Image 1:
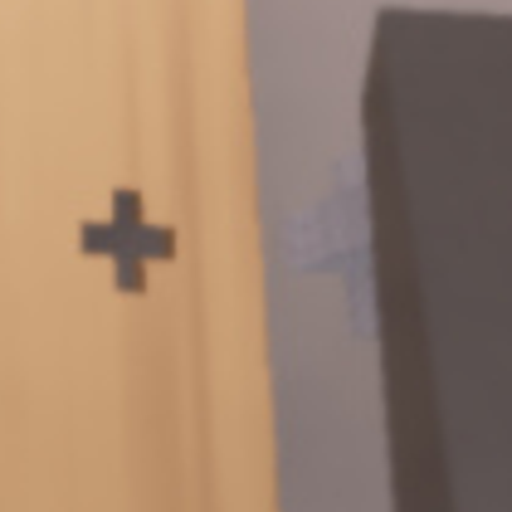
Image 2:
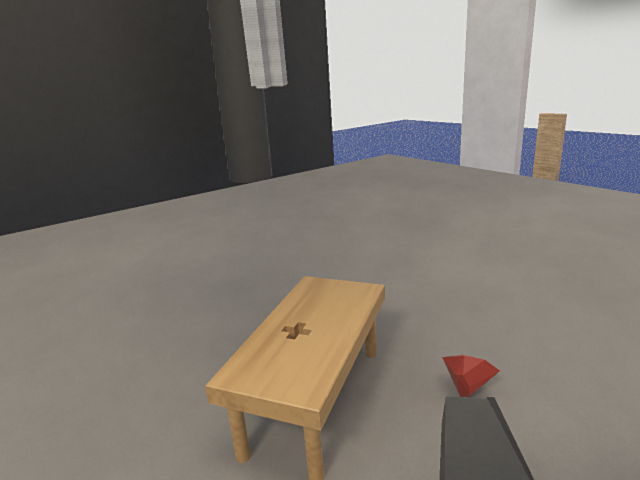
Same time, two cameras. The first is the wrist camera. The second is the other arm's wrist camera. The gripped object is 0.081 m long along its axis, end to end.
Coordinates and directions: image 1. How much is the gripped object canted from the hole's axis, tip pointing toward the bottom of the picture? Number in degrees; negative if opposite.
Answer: 6

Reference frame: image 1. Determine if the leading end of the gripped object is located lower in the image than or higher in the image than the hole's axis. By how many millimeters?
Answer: 1.4 mm higher
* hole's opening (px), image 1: (128, 240)
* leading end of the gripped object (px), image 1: (363, 250)
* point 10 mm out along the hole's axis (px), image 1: (145, 243)
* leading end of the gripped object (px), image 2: (269, 85)
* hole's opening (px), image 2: (296, 330)
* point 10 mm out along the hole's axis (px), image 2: (294, 306)
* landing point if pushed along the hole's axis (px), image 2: (294, 332)
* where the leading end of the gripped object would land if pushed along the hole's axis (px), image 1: (128, 227)
